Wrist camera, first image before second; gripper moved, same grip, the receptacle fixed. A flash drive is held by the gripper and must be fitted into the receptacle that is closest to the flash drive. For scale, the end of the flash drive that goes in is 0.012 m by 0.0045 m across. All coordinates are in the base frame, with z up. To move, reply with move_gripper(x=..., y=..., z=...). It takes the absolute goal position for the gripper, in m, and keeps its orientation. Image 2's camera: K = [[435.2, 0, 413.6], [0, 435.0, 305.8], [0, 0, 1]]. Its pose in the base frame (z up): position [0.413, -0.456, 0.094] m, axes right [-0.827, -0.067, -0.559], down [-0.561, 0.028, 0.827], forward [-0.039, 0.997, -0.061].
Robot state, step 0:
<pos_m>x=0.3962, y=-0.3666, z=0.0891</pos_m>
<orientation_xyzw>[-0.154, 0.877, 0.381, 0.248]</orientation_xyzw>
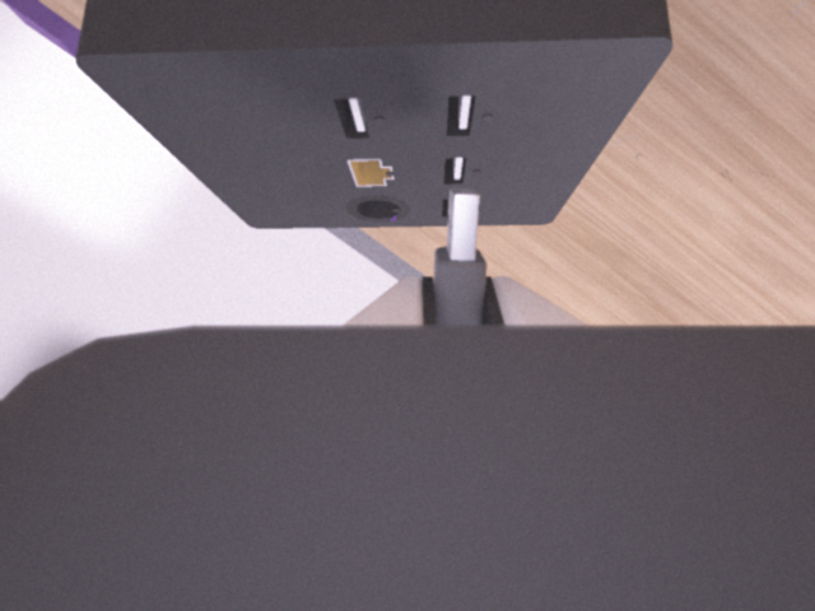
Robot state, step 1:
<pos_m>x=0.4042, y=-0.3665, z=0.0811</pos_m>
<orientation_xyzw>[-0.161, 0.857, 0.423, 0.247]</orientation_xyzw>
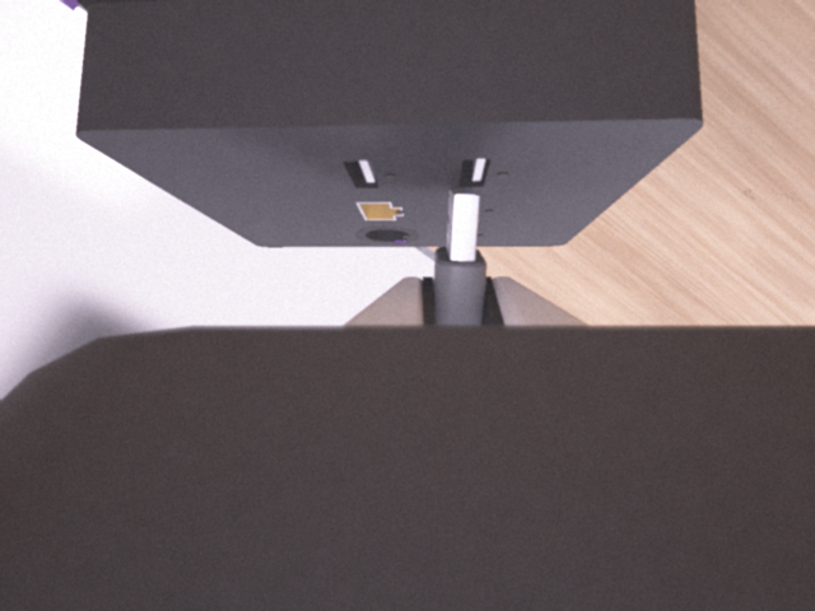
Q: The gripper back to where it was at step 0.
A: move_gripper(x=0.3962, y=-0.3666, z=0.0891)
